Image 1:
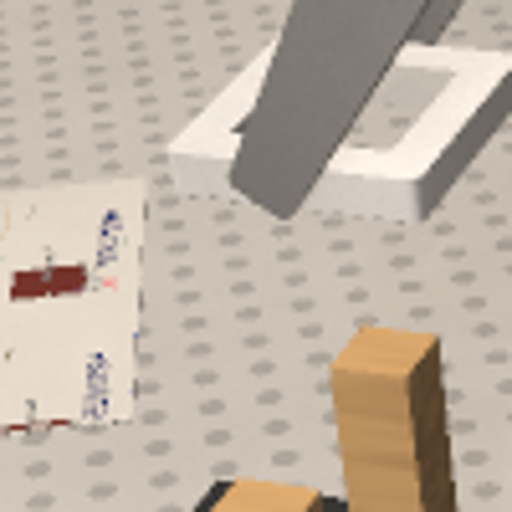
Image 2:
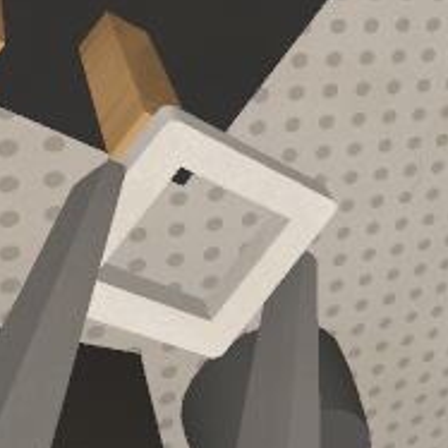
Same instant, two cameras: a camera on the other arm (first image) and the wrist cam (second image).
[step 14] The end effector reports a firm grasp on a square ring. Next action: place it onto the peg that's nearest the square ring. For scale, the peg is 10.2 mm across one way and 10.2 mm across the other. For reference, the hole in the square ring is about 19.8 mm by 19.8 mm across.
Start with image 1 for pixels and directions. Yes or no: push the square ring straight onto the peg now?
Yes. It's lined up and straight, so slide it straight on.
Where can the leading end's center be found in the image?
[352, 144]
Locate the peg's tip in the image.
[384, 351]
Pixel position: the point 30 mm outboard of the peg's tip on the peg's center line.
[356, 126]
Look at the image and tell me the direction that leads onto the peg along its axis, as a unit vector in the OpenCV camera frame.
[0.05, 0.83, 0.55]
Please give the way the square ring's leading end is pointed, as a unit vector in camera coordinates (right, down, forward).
[0.06, 0.81, 0.58]
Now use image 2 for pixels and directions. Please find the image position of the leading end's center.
[189, 227]
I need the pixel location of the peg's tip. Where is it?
[152, 146]
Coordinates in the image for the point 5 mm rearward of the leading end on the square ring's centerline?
[195, 245]
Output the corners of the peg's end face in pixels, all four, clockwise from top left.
[144, 111], [194, 135], [160, 179], [108, 157]
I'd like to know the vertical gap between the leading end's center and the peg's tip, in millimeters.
27.5
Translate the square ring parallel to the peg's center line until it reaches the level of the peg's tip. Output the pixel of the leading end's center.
[157, 142]
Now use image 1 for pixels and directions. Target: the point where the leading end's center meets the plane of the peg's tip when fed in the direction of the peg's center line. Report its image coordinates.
[378, 348]
